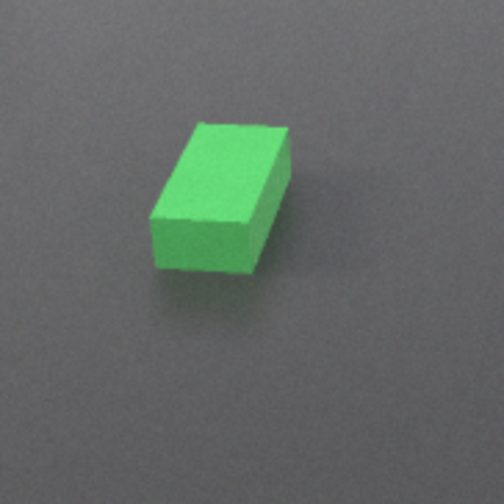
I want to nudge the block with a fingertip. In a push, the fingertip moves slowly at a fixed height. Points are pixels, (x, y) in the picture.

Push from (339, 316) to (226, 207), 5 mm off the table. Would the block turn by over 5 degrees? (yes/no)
yes
